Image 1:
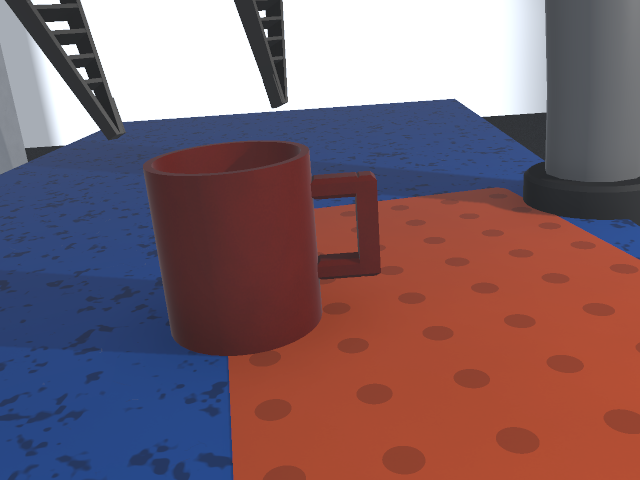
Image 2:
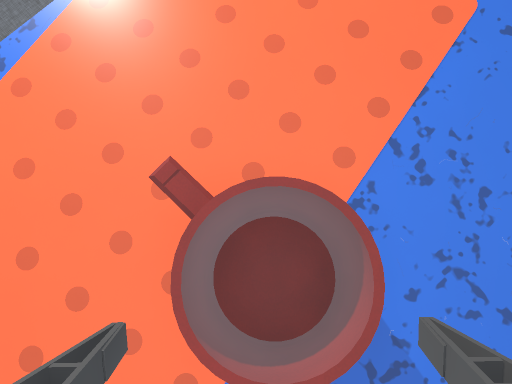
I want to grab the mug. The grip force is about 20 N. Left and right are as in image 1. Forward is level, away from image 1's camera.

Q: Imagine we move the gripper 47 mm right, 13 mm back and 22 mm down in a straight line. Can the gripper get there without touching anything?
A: No.
